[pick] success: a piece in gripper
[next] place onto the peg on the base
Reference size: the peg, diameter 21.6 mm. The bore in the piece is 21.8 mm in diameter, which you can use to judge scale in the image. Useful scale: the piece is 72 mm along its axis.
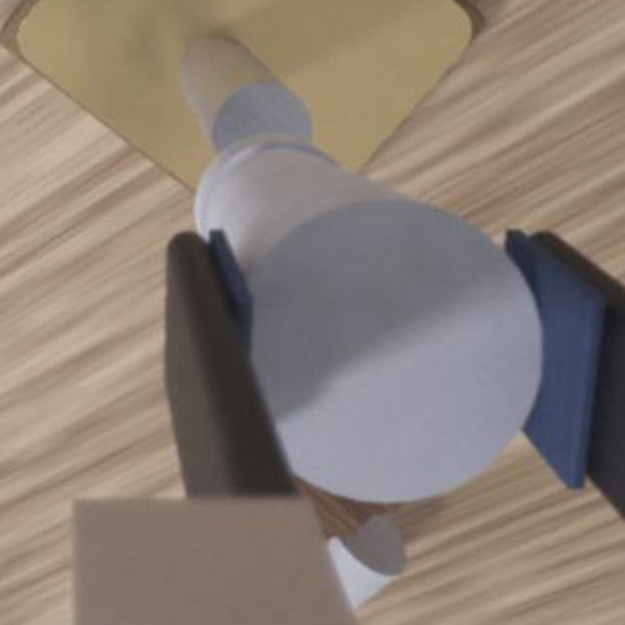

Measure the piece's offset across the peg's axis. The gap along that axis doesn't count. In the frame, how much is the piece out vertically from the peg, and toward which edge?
5.7 mm, toward the bottom edge
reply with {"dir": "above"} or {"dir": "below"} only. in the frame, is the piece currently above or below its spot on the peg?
{"dir": "below"}
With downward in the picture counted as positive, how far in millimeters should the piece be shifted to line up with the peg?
-5.7 mm
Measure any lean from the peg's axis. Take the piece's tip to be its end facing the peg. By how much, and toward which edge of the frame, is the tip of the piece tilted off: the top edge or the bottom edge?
8° toward the bottom edge
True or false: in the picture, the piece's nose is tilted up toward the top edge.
False
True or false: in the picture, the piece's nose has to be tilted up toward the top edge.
True
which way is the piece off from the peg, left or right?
left
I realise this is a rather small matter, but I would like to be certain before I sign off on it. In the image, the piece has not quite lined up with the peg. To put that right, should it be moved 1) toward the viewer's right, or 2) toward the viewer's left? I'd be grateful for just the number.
1
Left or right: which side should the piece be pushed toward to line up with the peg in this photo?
right
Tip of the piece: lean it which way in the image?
Left
